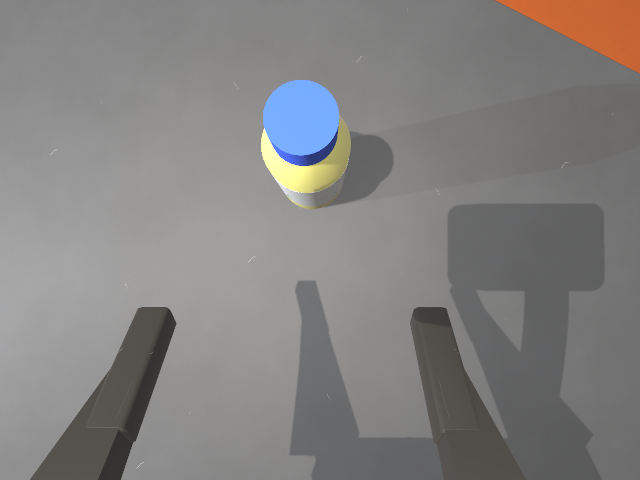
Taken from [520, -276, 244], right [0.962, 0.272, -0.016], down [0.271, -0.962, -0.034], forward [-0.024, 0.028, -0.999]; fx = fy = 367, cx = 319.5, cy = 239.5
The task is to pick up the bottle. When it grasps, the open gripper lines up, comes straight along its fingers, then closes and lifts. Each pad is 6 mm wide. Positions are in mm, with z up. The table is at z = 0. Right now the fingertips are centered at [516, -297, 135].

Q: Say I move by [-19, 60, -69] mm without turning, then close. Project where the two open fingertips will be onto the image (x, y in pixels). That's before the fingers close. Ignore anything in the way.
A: [230, 162] and [373, 161]

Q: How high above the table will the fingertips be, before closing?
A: 66 mm

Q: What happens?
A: It's held firmly, and lifts cleanly.

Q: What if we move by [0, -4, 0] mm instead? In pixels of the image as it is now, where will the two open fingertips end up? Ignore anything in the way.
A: [170, 327] and [408, 327]

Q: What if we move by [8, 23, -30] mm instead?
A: [244, 249] and [429, 248]

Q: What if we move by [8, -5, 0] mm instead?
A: [195, 338] and [433, 338]
